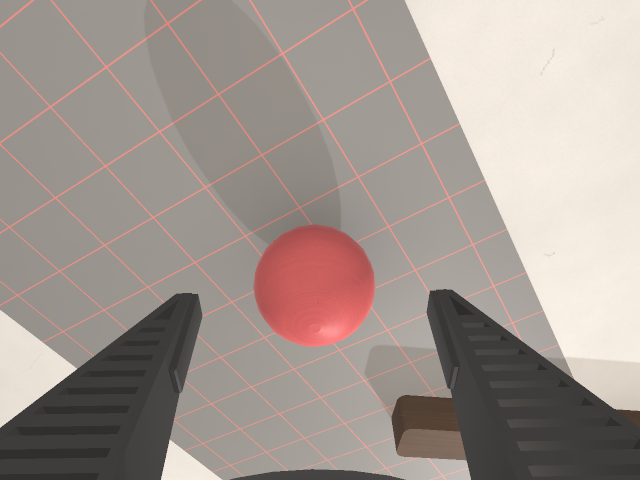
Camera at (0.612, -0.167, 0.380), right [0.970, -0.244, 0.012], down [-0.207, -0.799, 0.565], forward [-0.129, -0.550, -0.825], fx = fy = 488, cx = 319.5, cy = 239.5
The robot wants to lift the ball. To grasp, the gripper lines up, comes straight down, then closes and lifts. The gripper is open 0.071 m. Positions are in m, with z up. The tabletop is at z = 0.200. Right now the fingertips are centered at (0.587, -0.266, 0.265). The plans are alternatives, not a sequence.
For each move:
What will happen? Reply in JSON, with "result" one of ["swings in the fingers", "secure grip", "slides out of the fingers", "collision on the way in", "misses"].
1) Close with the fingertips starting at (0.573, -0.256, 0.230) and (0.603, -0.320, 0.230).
{"result": "secure grip"}
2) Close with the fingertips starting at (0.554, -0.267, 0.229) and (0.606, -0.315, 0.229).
{"result": "secure grip"}
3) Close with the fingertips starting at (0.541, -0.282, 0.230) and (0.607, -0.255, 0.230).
{"result": "slides out of the fingers"}
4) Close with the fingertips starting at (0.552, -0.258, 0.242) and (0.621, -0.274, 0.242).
{"result": "misses"}
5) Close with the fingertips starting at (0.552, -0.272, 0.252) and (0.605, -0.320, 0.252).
{"result": "misses"}
